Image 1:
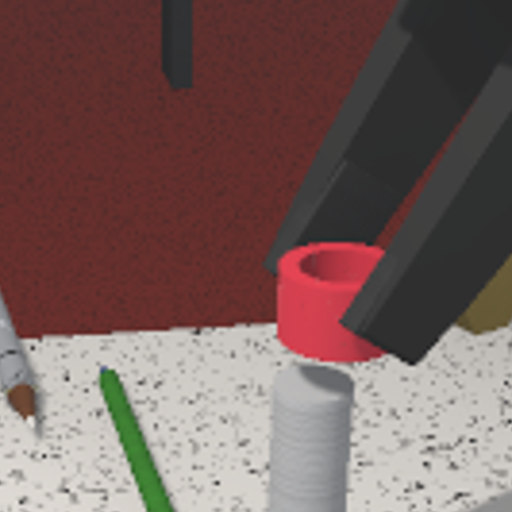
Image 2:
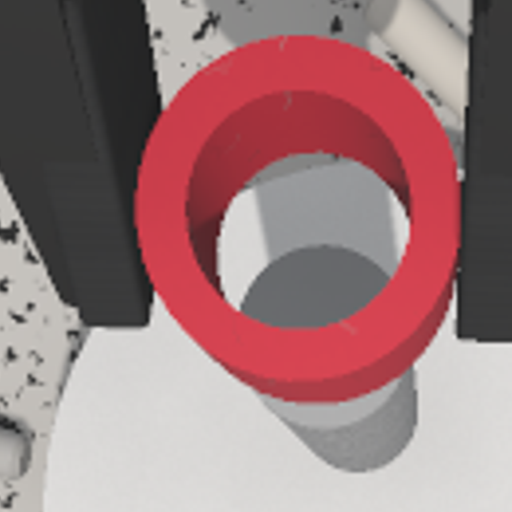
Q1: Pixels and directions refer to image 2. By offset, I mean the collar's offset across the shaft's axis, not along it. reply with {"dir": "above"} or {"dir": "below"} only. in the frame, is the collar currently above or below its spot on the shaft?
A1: {"dir": "above"}
